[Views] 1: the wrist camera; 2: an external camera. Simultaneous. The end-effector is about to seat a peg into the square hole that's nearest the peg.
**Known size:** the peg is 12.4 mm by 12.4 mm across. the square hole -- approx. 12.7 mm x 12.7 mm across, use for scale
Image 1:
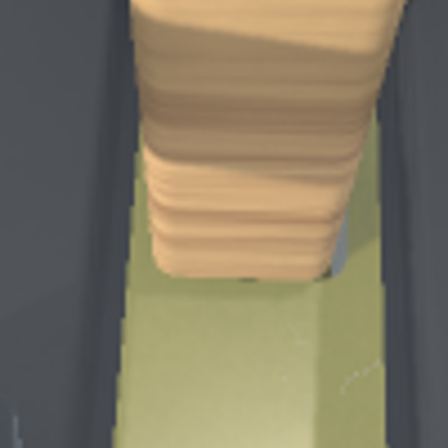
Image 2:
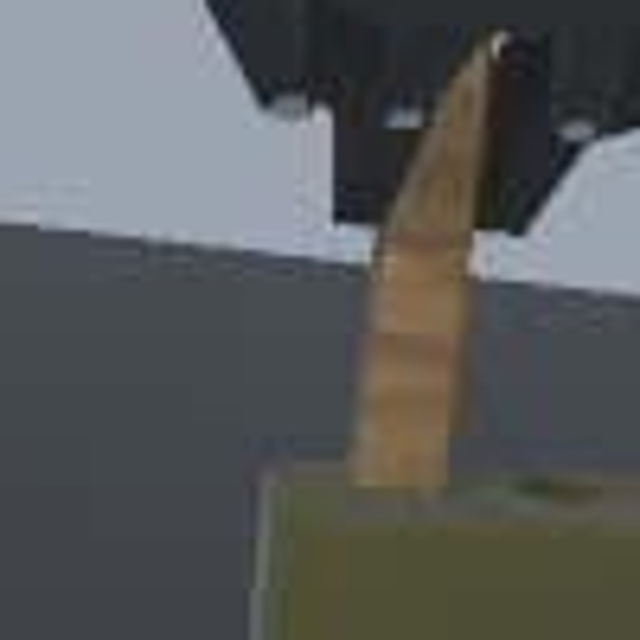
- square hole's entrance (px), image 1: (257, 189)
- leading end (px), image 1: (244, 190)
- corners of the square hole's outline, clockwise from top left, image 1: (170, 99), (349, 104), (347, 281), (163, 276)
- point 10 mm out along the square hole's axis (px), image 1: (258, 156)
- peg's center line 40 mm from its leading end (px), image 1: (258, 23)
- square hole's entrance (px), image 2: (403, 481)
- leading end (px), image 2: (397, 479)
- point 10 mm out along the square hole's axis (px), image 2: (409, 411)
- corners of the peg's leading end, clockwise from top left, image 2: (347, 466), (433, 472), (448, 492), (360, 487)
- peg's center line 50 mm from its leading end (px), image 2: (434, 127)
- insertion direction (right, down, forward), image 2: [-0.09, 0.99, 0.10]
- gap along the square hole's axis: 0.3 mm
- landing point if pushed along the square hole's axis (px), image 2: (396, 481)
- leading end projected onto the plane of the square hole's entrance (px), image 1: (244, 191)

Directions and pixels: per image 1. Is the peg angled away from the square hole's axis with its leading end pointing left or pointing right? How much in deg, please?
left, 1°

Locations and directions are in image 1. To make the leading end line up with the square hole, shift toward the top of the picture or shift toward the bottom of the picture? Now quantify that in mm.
up, 0.1 mm

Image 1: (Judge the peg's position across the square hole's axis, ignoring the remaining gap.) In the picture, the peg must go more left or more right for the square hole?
More right

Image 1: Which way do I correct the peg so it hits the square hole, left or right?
right

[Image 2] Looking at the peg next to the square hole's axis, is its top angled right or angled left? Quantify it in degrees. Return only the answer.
right, 1°

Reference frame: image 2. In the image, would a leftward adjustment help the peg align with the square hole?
No

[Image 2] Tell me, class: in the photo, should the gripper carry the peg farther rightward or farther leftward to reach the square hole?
It should carry it farther rightward.
